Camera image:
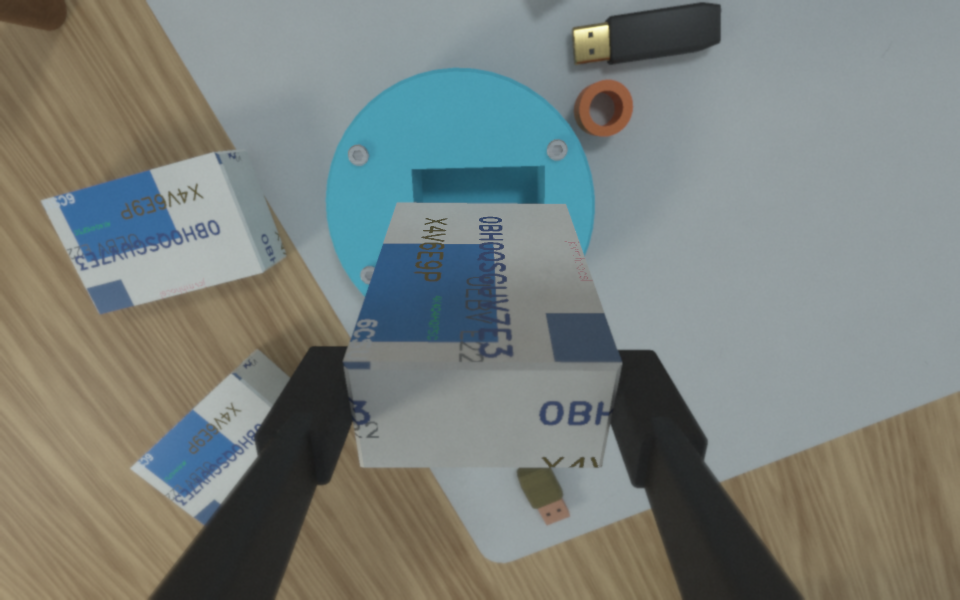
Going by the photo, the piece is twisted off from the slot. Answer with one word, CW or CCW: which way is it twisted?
CW

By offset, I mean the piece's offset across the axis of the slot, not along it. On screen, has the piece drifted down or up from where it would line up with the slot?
Down

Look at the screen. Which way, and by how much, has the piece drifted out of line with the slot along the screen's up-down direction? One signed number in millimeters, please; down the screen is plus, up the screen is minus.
+4.8 mm

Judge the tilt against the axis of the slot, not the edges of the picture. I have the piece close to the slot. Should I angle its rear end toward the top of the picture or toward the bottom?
Top

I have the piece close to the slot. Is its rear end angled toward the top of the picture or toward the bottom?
Bottom

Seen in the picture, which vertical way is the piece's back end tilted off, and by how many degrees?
Down, 14°

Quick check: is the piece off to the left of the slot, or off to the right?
It's off to the right.

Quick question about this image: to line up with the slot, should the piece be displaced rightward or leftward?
It should be displaced leftward.

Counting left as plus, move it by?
1.0 mm
